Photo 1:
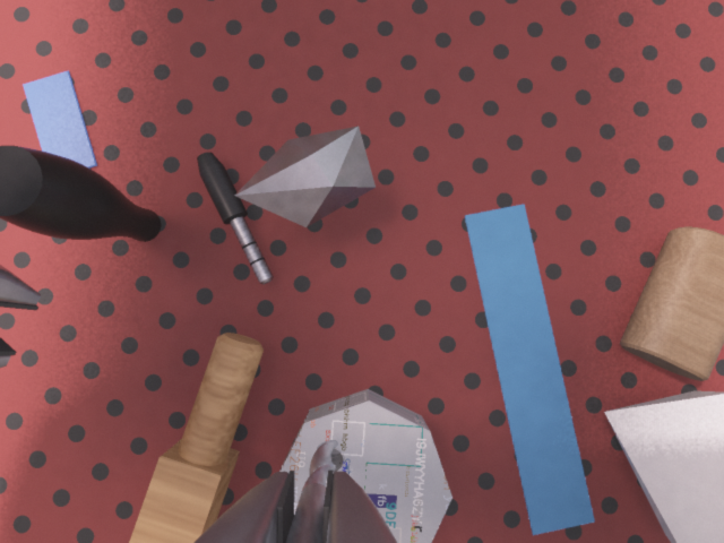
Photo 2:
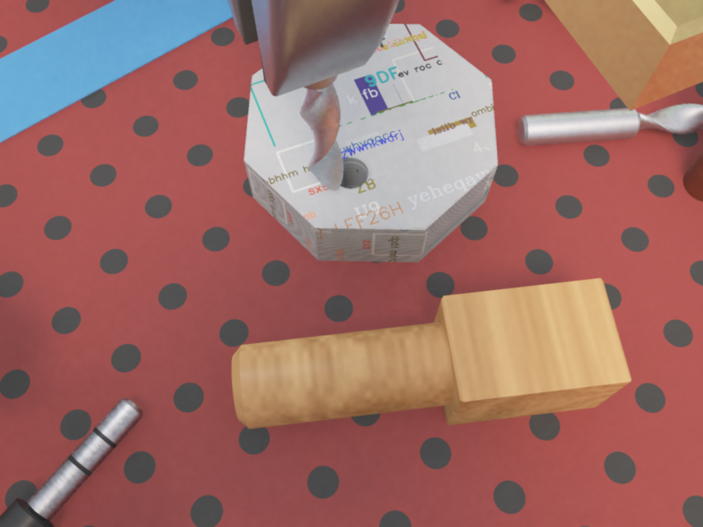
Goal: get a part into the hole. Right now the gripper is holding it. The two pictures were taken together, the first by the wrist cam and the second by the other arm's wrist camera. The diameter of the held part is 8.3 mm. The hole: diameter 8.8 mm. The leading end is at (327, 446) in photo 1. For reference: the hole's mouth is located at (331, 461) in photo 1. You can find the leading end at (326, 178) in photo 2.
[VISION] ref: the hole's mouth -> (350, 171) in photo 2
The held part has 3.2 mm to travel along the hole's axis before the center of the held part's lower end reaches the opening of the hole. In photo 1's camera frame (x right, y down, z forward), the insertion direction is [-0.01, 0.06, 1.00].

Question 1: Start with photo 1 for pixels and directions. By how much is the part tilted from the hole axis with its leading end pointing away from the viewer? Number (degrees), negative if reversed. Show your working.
If it were straight, the part would be seen about 21° from end-on
It's seen about 20° from end-on
Its rear end leans 21 - 20 = 1° toward the viewer, so its leading end points away from the viewer
Answer: +1
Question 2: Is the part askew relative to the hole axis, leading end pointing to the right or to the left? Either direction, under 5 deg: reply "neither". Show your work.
Leading end at (327, 446)
50 mm back along its center line: (310, 521)
If it were straight, that would be at (312, 526)
The difference has a component of 2.5 px to the left
At about 4.19 px/mm, that's 2.5 / 4.19 = 0.6 mm
Its rear end leans asin(0.6 / 50) = 1° that way, so its leading end points to the right
Answer: neither
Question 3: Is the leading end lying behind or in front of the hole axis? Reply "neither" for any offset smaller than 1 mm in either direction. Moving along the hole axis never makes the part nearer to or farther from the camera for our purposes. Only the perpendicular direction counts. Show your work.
Photo 1: leading end at (327, 446), hole at (331, 461)
Photo 2: leading end at (326, 178), hole at (350, 171)
Let g be the gap along the axis, d the offset away from photo 1's camera, and s the offset to the right in photo 1
s ≈ -2.4 mm
In photo 1 it looks -4.8 mm out along the axis: 0.39 g + 0.92 d + 0.02 s = -4.8
In photo 2 it looks -1.8 mm out along the axis: 0.52 g + 0.23 d + 0.82 s = -1.8
Solving: g = 3.2 mm, d = -6.5 mm
Answer: in front
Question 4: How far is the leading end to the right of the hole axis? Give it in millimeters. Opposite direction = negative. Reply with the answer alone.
-2.4
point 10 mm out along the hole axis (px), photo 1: (329, 473)
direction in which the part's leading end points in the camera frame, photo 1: [-0.01, 0.08, 1.00]
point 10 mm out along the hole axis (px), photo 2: (350, 148)
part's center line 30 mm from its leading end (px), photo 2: (318, 102)
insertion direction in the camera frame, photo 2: [0.00, 0.41, 0.91]
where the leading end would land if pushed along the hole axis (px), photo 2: (327, 185)
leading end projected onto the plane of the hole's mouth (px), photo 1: (328, 442)
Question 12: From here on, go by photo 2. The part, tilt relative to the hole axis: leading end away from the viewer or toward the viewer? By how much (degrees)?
away, 1 deg
